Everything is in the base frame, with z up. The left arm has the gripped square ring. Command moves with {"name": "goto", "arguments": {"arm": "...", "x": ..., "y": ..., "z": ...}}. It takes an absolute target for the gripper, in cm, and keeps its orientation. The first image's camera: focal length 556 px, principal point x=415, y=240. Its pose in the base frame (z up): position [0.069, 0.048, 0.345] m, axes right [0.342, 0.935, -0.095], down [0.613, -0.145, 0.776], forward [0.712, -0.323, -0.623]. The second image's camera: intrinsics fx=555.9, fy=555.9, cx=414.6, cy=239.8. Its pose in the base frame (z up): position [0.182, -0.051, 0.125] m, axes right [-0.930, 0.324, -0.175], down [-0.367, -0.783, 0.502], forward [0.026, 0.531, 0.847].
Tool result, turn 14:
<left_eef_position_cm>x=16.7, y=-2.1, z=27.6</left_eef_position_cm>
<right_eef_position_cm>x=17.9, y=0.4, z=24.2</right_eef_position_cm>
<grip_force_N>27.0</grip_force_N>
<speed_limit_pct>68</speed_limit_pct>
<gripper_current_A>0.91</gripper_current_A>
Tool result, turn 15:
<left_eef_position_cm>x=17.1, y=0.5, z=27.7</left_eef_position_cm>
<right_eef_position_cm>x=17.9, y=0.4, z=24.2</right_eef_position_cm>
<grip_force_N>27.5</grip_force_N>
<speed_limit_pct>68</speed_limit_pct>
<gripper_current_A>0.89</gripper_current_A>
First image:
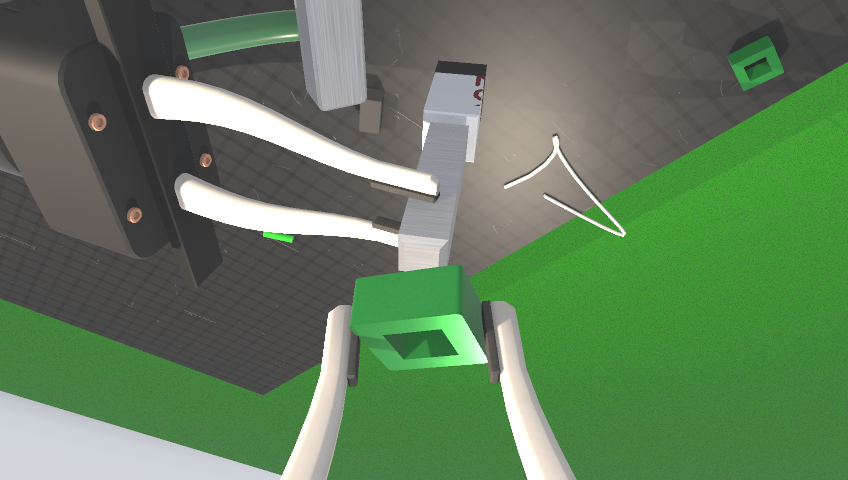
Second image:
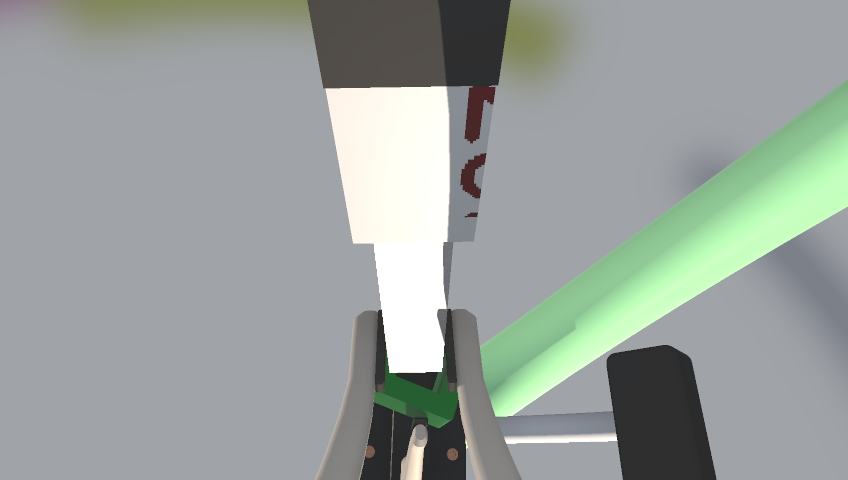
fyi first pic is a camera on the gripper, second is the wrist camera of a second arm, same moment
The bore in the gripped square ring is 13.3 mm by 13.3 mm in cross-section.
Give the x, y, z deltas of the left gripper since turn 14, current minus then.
x=0.4, y=2.6, z=0.1

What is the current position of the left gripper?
x=17.1, y=0.5, z=27.7

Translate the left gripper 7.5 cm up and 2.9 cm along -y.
{"name": "goto", "arguments": {"arm": "left", "x": 17.1, "y": -2.4, "z": 35.2}}

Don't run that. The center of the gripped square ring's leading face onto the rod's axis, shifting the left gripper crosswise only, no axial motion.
{"name": "goto", "arguments": {"arm": "left", "x": 17.2, "y": 0.1, "z": 27.7}}
